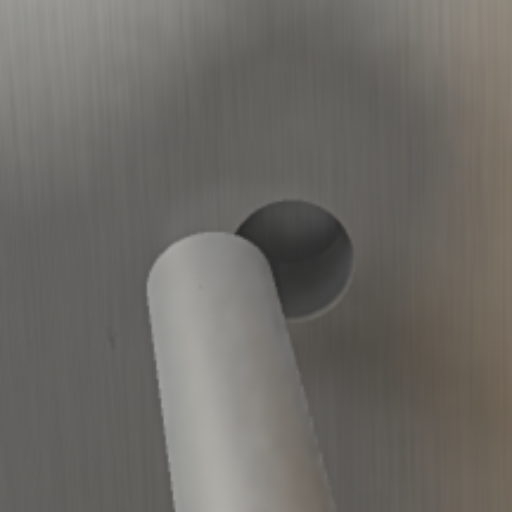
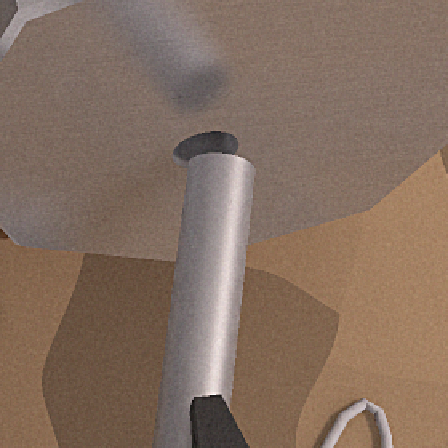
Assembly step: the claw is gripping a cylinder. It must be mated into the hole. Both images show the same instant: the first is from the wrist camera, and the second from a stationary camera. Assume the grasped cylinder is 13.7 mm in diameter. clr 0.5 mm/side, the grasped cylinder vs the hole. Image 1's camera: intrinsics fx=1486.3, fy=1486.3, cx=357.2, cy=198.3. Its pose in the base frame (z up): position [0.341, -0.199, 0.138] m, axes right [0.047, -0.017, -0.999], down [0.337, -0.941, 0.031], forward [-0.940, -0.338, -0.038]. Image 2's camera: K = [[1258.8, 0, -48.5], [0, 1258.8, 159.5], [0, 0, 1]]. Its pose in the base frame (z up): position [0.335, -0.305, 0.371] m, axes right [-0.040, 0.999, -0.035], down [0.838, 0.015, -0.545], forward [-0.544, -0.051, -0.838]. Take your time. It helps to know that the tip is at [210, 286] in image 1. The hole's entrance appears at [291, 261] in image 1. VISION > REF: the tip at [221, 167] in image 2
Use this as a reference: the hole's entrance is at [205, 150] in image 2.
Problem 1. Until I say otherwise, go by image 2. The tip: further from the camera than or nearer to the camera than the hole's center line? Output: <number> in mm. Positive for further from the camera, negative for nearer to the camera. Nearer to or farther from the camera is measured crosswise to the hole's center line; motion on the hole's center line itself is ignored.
-8.5

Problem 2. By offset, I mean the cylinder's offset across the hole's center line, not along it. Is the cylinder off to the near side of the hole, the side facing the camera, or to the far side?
near

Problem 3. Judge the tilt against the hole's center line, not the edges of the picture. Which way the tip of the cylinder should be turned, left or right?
It should be turned to the left.

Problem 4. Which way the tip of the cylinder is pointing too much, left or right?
It points too much to the right.

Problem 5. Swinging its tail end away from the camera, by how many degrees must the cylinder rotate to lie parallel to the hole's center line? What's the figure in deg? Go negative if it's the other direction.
-4

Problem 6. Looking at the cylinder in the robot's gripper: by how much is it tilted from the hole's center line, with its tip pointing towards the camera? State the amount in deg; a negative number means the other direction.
4

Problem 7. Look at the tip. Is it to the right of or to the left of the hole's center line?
right

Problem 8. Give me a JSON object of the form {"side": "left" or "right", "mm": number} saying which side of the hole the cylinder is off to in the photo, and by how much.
{"side": "right", "mm": 2.4}

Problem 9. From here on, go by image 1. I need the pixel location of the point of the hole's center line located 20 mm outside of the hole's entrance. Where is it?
[291, 309]

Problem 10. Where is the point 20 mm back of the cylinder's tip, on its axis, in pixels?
[231, 394]

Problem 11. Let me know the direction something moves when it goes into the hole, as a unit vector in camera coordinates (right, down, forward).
[-0.04, -0.20, 0.98]

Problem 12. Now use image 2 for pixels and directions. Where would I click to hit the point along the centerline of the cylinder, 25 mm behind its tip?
[208, 279]

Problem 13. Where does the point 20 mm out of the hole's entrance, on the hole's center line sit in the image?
[225, 229]

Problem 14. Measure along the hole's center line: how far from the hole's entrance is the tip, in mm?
10.2 mm

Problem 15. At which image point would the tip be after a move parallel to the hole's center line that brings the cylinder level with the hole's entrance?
[211, 127]

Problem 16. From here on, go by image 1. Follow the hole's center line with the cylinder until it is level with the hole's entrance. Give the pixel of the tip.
[215, 263]

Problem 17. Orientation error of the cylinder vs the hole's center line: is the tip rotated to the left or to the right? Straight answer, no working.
left
